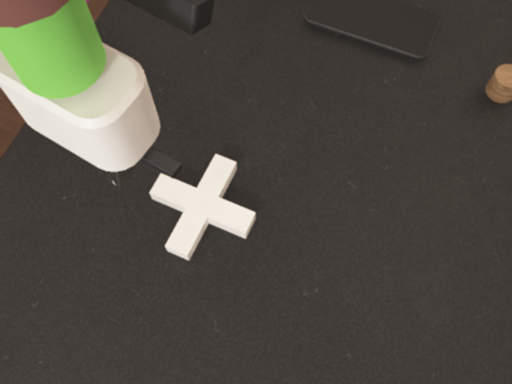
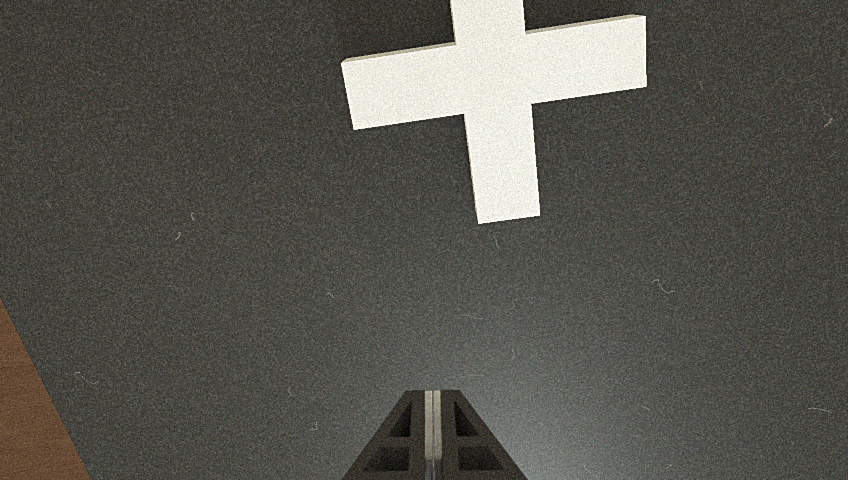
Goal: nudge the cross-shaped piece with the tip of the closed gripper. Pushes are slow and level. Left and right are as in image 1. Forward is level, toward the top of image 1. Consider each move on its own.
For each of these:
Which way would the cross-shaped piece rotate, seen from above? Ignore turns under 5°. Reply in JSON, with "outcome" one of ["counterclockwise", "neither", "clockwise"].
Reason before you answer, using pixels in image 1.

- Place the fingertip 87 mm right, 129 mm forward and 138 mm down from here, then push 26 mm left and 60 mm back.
Center of mass: (202, 205)
Path: (240, 128) to (215, 176)
Looking along the push, its line passes 3 mm right of the center of mass.
That leaves almost no lever to turn it.
Answer: {"outcome": "neither"}

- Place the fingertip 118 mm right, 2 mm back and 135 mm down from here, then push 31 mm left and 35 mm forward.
Center of mass: (202, 205)
Path: (268, 236) to (238, 204)
Looking along the push, its line passes 29 mm right of the center of mass.
Pushing on the right turns it counterclockwise.
Answer: {"outcome": "counterclockwise"}

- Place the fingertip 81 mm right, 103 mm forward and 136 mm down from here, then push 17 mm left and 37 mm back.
Center of mass: (202, 205)
Path: (233, 147) to (217, 176)
The line of the push goes through the center of mass.
That leaves almost no lever to turn it.
Answer: {"outcome": "neither"}

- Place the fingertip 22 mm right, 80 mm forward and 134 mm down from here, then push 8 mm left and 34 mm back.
Center of mass: (202, 205)
Path: (179, 165) to (169, 193)
Looking along the push, its line passes 38 mm right of the center of mass.
Pushing on the right turns it counterclockwise.
Answer: {"outcome": "counterclockwise"}

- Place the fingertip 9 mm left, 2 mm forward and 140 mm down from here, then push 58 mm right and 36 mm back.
Center of mass: (202, 205)
Path: (144, 235) to (198, 268)
Looking along the push, its line passes 58 mm right of the center of mass.
Pushing on the right turns it counterclockwise.
Answer: {"outcome": "counterclockwise"}

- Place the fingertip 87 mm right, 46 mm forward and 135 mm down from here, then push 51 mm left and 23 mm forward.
Center of mass: (202, 205)
Path: (238, 193) to (191, 174)
Looking along the push, its line passes 27 mm right of the center of mass.
Pushing on the right turns it counterclockwise.
Answer: {"outcome": "counterclockwise"}

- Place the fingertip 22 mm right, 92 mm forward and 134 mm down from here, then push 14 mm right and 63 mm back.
Center of mass: (202, 205)
Path: (180, 155) to (189, 208)
Looking along the push, its line passes 14 mm right of the center of mass.
Pushing on the right turns it counterclockwise.
Answer: {"outcome": "counterclockwise"}
